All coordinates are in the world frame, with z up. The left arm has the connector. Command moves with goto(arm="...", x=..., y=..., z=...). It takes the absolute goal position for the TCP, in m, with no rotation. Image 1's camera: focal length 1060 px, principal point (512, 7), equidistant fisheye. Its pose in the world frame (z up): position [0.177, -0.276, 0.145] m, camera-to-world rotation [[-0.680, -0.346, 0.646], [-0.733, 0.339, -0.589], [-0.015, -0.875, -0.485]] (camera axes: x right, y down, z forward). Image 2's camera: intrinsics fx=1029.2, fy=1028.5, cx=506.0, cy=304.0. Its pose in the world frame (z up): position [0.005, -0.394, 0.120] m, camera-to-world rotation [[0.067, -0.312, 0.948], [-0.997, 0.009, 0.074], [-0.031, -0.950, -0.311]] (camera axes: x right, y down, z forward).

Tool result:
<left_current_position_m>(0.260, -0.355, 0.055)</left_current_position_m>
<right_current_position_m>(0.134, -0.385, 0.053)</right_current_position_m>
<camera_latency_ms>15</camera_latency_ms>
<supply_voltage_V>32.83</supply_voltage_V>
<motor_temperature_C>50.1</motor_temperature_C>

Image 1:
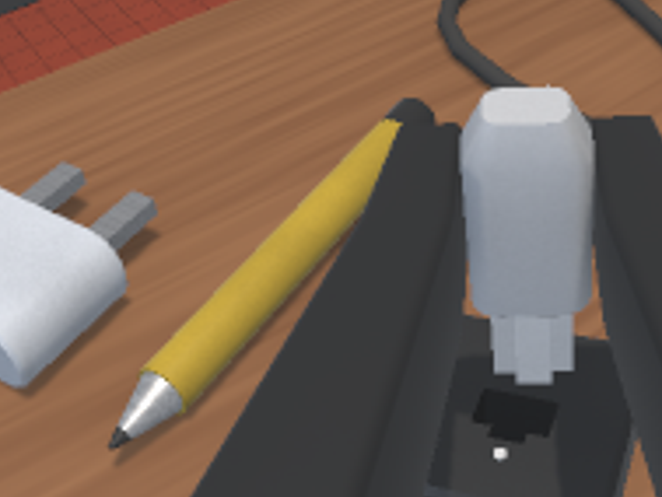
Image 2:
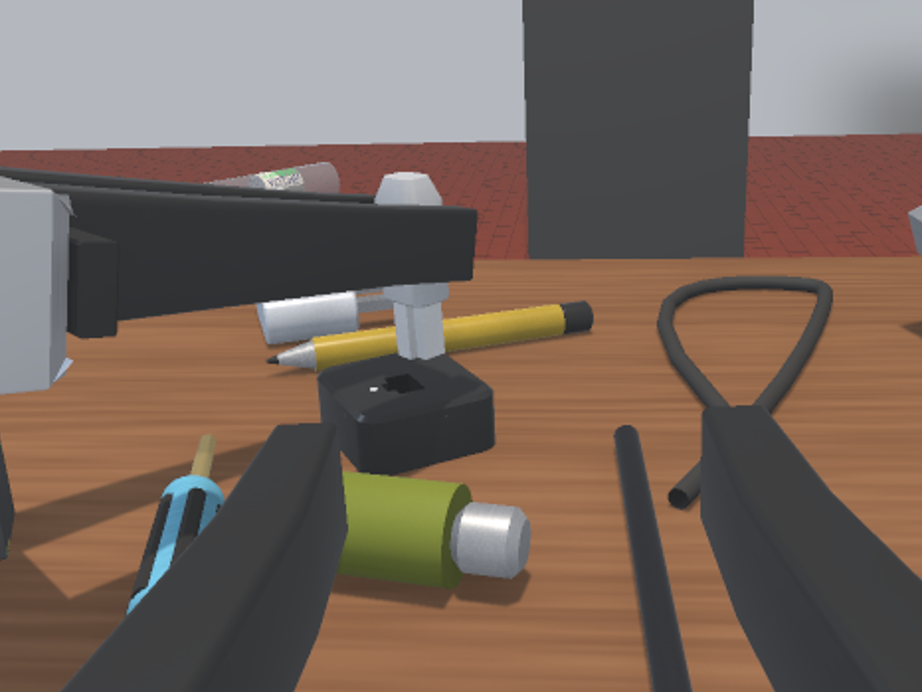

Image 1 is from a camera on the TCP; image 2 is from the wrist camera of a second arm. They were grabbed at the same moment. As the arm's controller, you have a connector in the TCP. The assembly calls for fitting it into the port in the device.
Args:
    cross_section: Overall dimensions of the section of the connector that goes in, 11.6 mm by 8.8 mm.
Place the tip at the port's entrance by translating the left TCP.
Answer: goto(arm="left", x=0.259, y=-0.350, z=0.047)
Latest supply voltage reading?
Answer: 32.83 V
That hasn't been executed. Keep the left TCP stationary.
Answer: goto(arm="left", x=0.260, y=-0.355, z=0.055)
